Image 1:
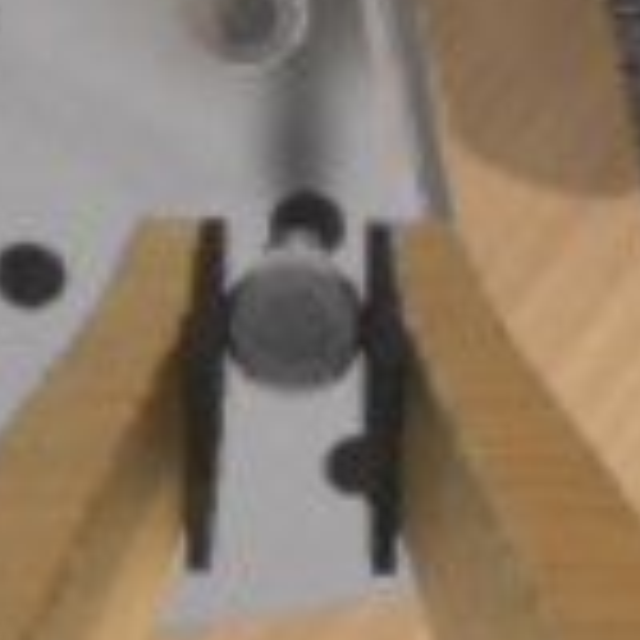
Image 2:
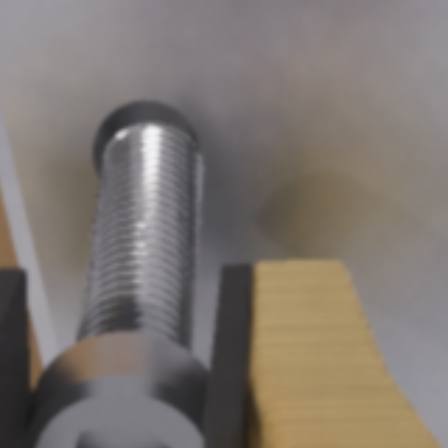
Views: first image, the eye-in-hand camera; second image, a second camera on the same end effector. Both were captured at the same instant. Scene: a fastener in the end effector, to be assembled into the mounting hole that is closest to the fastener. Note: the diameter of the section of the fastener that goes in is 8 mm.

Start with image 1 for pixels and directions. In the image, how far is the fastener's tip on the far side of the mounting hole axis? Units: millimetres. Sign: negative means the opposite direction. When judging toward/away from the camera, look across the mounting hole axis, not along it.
0
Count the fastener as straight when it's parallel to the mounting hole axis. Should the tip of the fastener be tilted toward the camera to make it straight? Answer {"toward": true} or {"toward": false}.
{"toward": true}
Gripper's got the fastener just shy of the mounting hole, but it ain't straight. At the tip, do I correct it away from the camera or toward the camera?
Toward
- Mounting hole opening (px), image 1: (307, 227)
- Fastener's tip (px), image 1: (296, 265)
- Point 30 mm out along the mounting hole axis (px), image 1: (307, 368)
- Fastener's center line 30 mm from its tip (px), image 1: (294, 309)
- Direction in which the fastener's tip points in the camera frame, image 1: [0.03, -0.06, 1.00]
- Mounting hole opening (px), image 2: (145, 153)
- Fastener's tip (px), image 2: (152, 166)
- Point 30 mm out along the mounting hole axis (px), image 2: (116, 210)
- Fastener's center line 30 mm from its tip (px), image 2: (130, 382)
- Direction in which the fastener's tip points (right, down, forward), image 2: [-0.04, -0.42, 0.91]
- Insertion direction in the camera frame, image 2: [-0.03, -0.08, 1.00]
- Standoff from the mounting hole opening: 9 mm
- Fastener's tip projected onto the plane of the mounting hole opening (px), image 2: (159, 151)
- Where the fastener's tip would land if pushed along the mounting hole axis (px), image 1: (297, 227)
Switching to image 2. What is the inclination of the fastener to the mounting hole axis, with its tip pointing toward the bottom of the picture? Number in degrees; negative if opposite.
-20
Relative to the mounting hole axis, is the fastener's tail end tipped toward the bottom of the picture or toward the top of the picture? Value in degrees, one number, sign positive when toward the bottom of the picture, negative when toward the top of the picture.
20
